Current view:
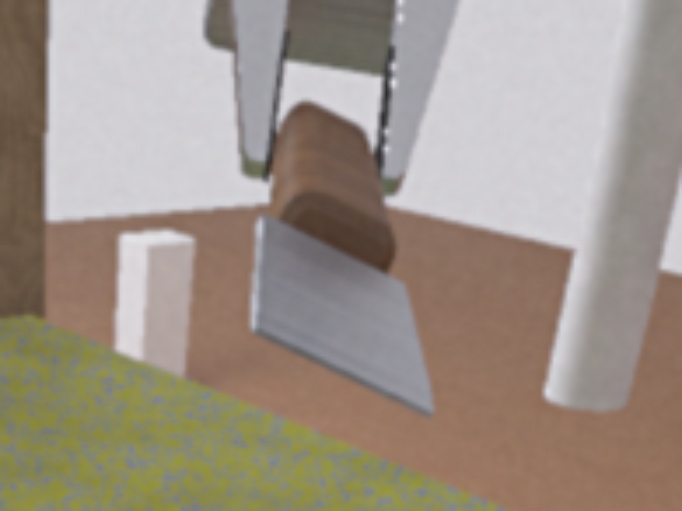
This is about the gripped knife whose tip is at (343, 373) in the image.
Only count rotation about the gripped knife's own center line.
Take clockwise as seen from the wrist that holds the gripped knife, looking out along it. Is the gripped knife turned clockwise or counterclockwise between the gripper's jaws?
counterclockwise
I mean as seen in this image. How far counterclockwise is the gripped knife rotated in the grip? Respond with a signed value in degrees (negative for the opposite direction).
-18
